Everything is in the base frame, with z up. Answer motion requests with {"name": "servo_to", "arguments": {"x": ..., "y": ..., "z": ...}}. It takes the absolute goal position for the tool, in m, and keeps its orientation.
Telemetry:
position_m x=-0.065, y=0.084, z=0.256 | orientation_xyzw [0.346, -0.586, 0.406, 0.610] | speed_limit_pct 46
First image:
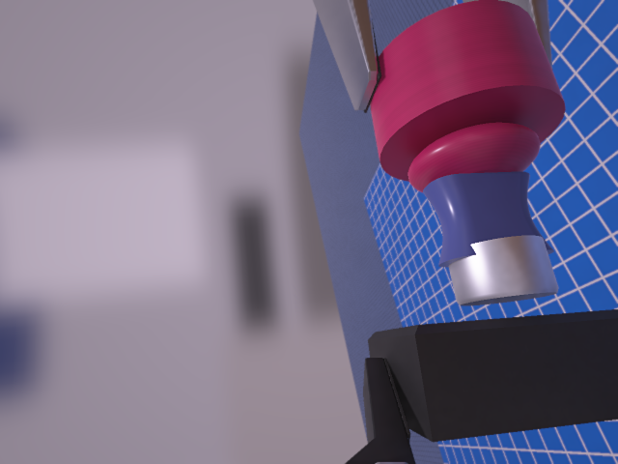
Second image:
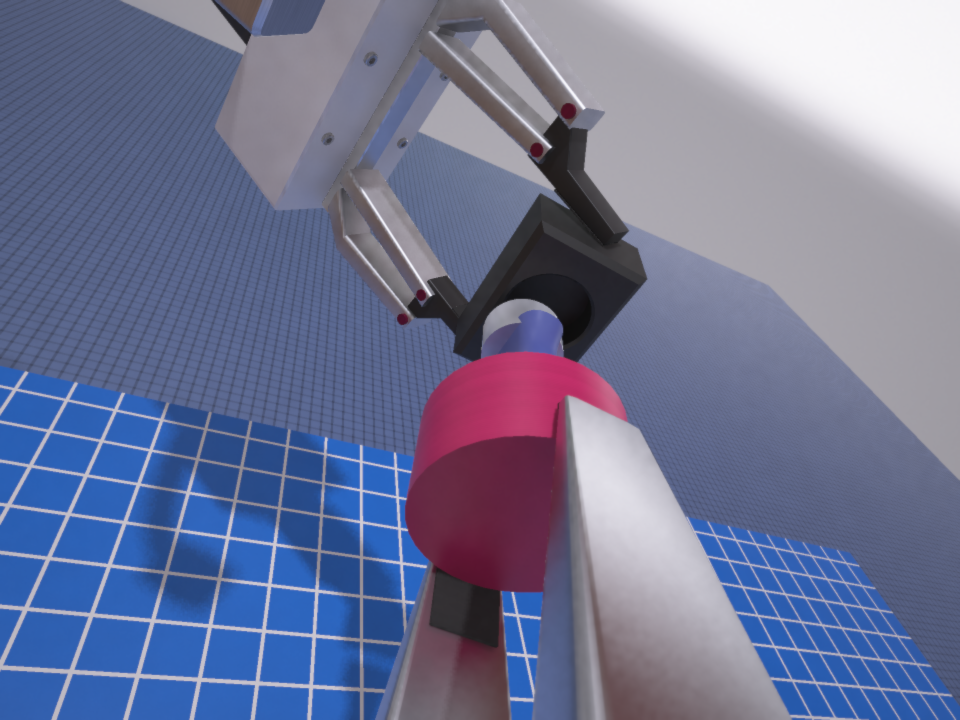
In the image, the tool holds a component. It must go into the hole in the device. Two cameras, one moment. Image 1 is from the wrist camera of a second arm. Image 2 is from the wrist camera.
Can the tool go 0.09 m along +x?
{"name": "servo_to", "arguments": {"x": 0.025, "y": 0.084, "z": 0.256}}
